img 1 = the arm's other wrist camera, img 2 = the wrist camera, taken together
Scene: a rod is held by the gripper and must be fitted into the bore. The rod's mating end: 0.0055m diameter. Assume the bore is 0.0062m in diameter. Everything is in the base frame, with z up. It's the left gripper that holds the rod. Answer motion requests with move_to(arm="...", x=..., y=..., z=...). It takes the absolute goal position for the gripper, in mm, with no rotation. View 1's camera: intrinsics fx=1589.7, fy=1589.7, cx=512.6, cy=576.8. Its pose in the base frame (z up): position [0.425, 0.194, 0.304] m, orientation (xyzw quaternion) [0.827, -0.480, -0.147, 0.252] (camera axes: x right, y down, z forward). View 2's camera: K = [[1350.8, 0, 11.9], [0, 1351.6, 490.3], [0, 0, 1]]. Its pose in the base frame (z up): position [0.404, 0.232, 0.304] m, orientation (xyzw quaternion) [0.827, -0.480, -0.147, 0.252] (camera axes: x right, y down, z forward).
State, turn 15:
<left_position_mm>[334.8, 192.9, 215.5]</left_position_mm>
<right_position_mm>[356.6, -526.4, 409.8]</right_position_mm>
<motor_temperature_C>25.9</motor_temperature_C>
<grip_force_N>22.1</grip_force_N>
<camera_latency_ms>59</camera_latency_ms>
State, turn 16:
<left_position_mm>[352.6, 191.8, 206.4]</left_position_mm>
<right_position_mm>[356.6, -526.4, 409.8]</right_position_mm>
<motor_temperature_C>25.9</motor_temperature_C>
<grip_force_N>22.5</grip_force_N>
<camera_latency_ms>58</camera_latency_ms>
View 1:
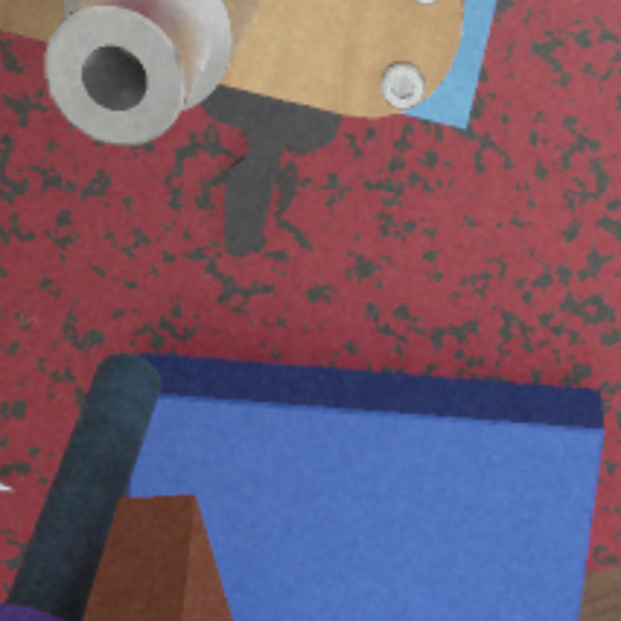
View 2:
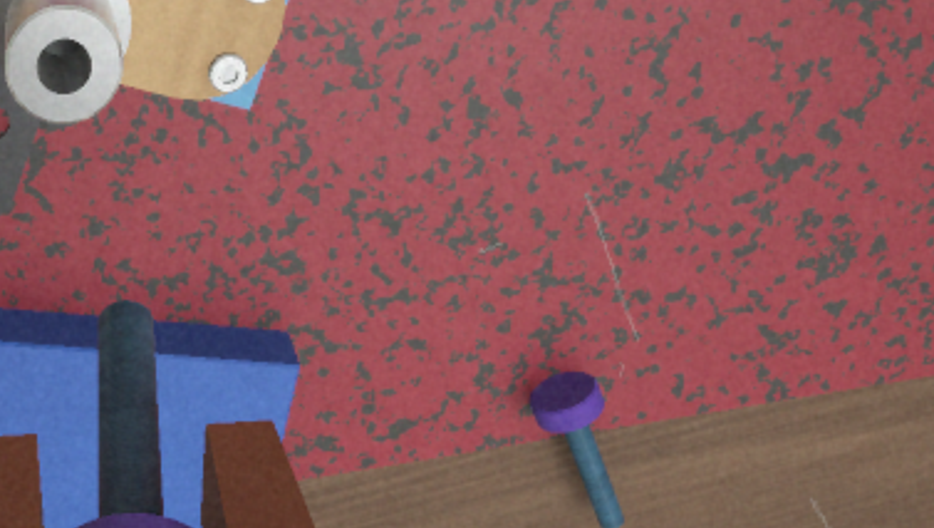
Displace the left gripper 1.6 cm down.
move_to(arm="left", x=352.6, y=191.8, z=190.4)
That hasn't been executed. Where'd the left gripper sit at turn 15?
[334.8, 192.9, 215.5]
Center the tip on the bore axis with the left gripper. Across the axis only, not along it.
move_to(arm="left", x=363.8, y=204.5, z=206.4)
